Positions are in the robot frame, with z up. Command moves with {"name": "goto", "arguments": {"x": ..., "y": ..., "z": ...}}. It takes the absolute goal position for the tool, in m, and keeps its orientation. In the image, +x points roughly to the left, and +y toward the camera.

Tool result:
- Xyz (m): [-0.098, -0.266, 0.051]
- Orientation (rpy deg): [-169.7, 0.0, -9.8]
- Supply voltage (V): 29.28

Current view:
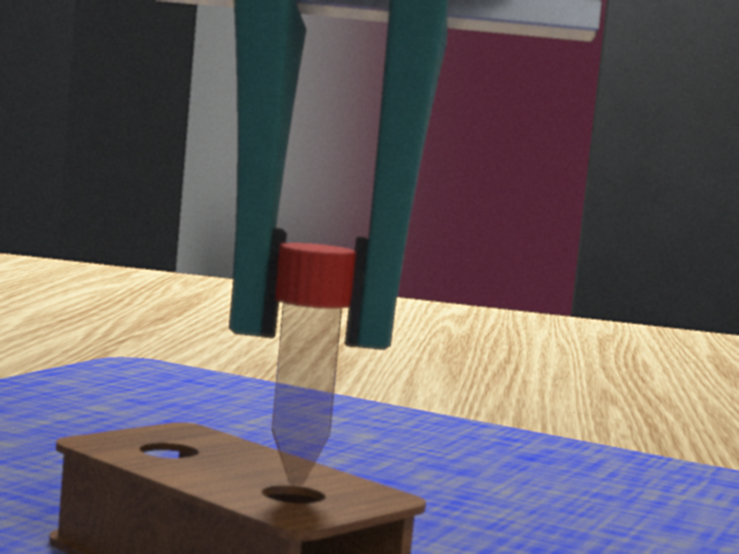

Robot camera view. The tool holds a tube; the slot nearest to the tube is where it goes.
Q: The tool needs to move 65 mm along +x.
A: {"name": "goto", "arguments": {"x": -0.033, "y": -0.266, "z": 0.051}}

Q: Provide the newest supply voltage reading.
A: 29.28 V
